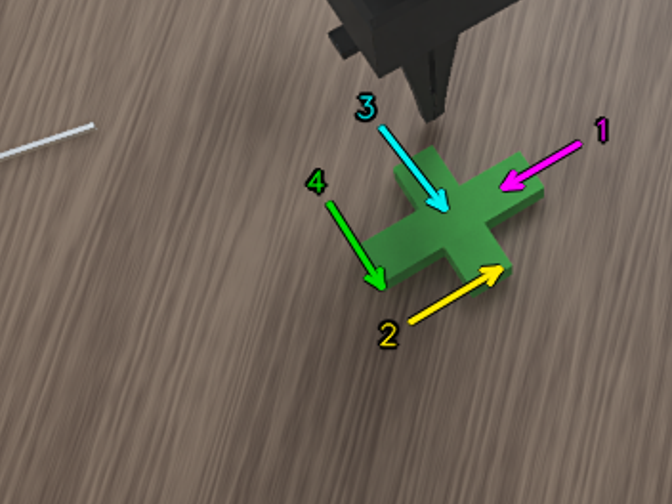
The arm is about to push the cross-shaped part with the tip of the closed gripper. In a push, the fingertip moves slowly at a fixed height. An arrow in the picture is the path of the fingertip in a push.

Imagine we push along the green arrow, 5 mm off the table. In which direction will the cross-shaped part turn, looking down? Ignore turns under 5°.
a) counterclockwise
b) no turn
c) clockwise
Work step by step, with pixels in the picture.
The push goes from (329, 203) to (381, 286).
In the picture, it goes mostly down.
The center of mass is at (452, 220).
The push's line passes left of the center of mass.
Pushing down, left of the center of mass, turns it counterclockwise.
Answer: a
